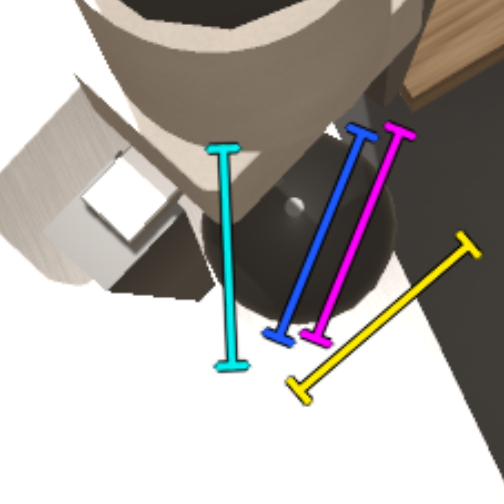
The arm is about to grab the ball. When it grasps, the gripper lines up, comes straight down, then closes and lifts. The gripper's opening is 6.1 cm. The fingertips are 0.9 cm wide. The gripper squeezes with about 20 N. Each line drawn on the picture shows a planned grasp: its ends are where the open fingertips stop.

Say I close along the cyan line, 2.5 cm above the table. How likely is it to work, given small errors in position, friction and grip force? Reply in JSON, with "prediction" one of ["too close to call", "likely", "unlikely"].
{"prediction": "unlikely"}
